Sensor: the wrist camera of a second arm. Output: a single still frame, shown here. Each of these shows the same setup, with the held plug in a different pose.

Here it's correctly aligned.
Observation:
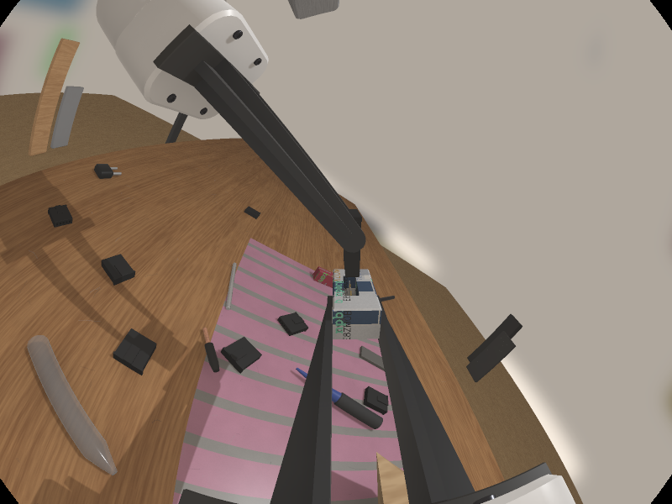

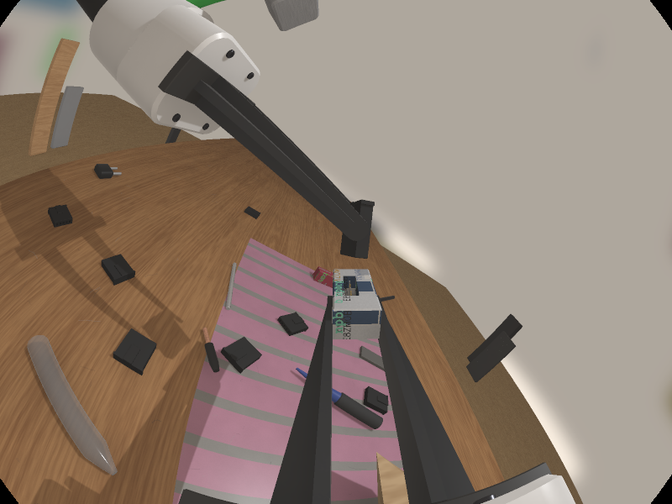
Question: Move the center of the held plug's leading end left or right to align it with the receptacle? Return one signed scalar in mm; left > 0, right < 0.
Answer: 0.8

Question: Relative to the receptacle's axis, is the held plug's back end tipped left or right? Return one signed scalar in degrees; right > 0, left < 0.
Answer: 5
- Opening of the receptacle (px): (350, 284)

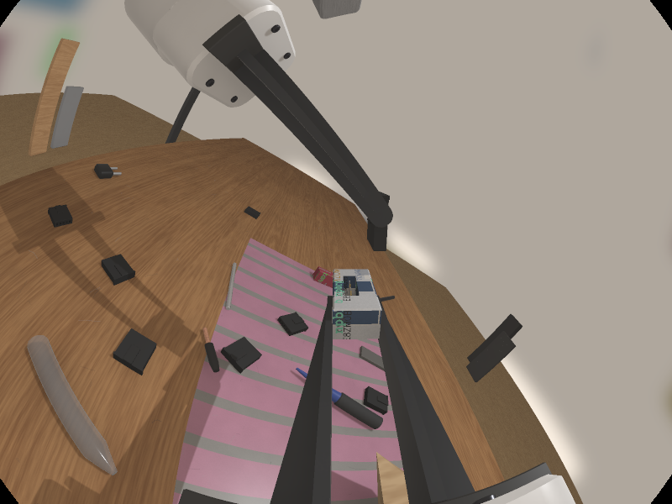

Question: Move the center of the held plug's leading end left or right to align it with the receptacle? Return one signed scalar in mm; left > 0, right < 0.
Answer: 12.9

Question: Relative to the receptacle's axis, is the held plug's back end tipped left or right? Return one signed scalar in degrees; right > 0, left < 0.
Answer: 0
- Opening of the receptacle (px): (350, 284)

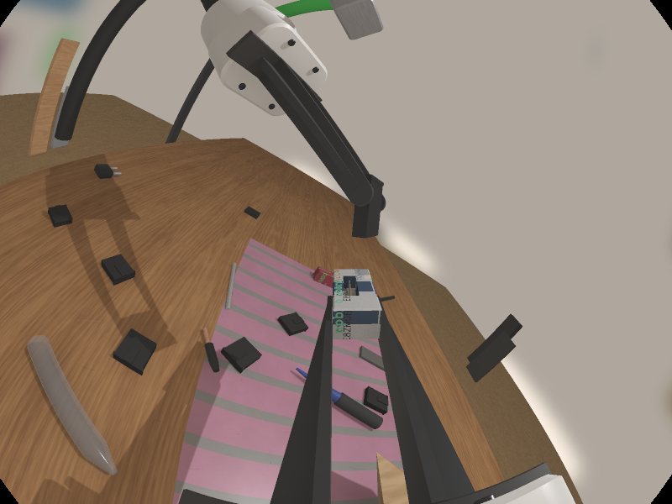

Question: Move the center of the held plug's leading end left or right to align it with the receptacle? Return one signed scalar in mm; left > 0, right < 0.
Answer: 7.1

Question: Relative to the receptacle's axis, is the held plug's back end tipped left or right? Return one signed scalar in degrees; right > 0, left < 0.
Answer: 4
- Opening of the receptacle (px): (350, 284)

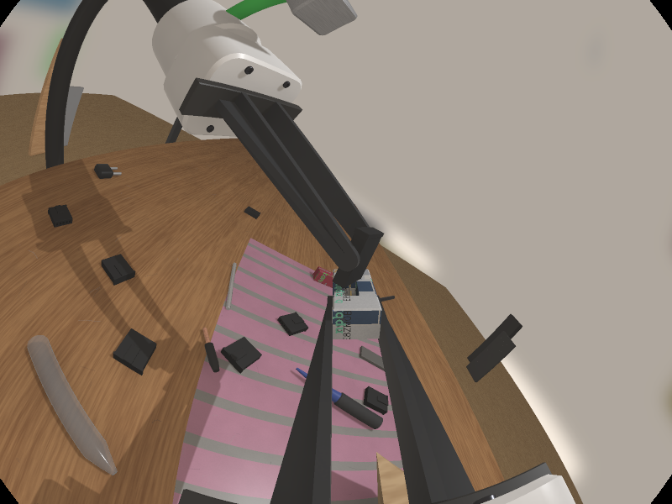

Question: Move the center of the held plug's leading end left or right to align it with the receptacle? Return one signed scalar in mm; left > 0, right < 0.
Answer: -1.6

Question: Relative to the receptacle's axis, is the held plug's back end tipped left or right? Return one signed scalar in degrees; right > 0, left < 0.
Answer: 23
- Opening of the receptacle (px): (350, 284)

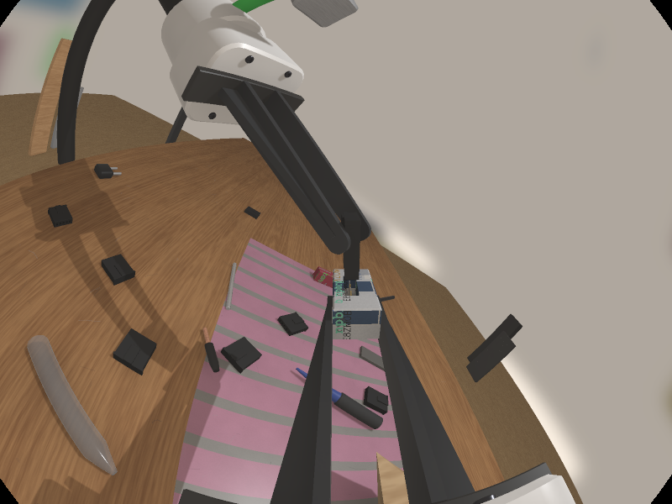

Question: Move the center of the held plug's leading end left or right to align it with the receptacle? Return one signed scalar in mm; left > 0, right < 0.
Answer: -0.2

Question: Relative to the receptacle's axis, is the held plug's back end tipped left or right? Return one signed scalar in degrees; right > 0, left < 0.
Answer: 0
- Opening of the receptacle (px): (350, 284)

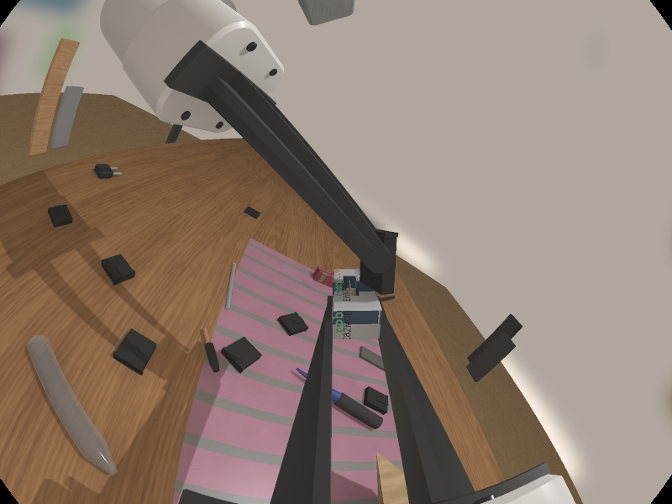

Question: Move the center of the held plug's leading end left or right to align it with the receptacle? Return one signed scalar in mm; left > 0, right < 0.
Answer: 12.9
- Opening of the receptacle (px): (350, 284)

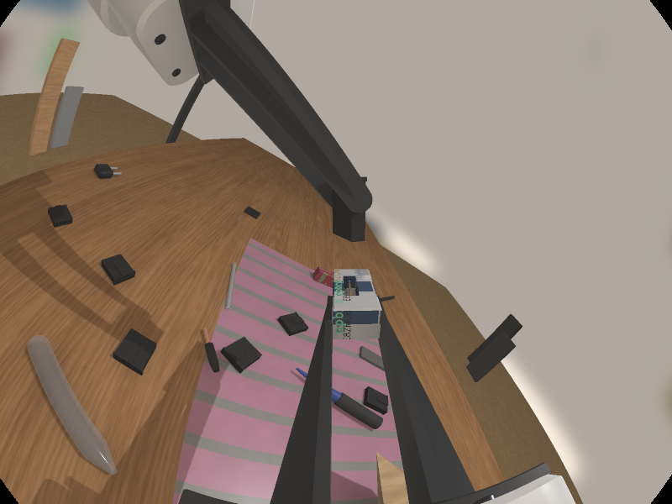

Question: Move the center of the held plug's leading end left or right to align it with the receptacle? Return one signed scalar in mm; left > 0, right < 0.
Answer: -2.0

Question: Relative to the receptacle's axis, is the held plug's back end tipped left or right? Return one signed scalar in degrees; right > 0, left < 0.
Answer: 0
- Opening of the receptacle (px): (350, 284)
